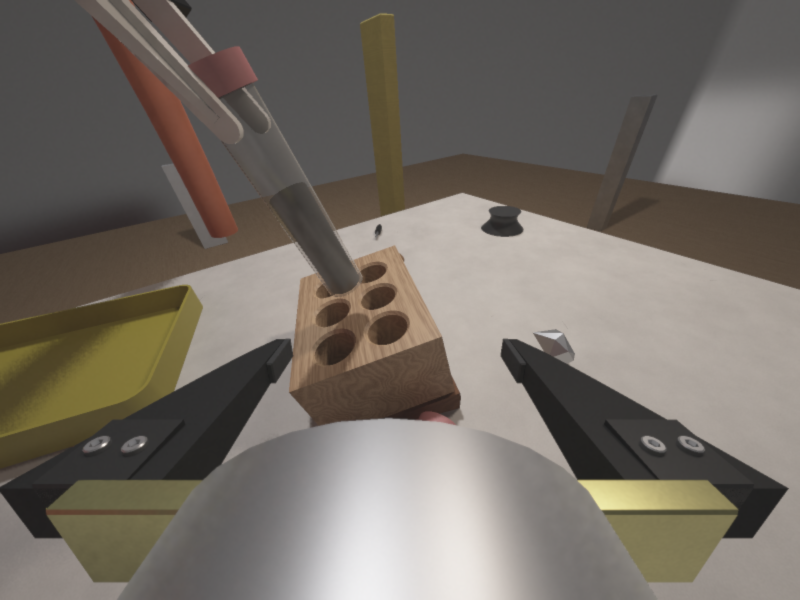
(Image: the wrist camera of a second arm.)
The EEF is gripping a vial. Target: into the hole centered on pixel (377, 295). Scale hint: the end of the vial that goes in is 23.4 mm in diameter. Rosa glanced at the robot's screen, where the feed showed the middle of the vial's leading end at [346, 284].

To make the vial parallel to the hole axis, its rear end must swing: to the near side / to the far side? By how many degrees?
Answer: 3 degrees to the far side
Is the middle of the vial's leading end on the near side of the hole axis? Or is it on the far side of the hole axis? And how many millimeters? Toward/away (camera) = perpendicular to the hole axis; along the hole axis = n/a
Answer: 8 mm to the near side
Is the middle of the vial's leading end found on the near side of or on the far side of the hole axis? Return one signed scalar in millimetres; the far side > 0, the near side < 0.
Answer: -8
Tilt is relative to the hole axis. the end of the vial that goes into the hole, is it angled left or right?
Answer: right
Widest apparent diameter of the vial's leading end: 33 px
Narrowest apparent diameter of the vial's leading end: 18 px
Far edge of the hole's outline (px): [372, 286]
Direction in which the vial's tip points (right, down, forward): [0.33, 0.67, 0.66]
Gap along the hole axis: 23 mm
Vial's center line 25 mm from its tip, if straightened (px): [330, 251]
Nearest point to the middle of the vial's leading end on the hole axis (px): [366, 269]
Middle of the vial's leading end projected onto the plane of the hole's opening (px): [358, 311]
